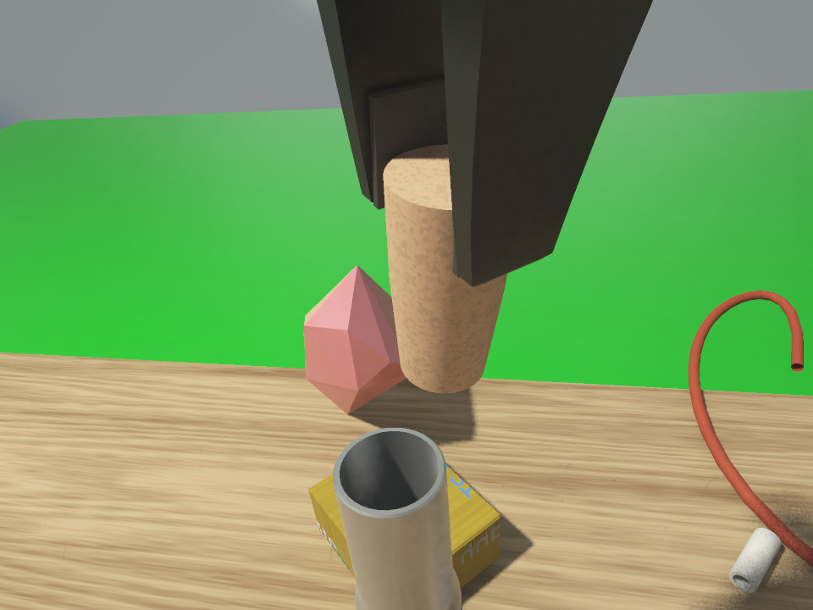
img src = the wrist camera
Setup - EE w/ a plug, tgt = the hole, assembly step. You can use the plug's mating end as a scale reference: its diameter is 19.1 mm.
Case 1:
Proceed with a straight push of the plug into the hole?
Not yet. Tilt the plug's upper end 4° left and 7° to the far side, pivoting on its bottom. Move the plug 12.4 mm left and 5.5 mm to the near side. Then guide it straight in.
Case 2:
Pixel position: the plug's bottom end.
[442, 361]
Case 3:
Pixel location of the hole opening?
[389, 467]
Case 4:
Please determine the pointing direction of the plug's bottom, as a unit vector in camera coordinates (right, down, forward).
[0.00, 0.77, 0.64]
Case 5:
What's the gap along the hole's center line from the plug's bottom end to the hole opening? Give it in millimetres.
21.2 mm
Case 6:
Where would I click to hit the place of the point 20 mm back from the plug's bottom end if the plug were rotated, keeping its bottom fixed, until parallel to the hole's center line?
[436, 268]
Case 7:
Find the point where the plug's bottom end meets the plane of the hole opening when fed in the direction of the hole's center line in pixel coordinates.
[447, 440]
